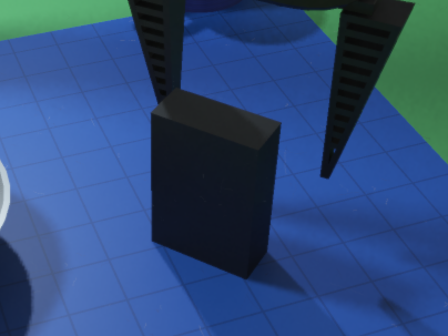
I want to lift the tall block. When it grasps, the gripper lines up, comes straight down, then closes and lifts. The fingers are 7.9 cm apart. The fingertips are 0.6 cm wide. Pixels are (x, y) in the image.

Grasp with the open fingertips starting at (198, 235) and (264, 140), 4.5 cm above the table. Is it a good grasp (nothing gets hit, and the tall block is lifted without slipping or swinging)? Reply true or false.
true
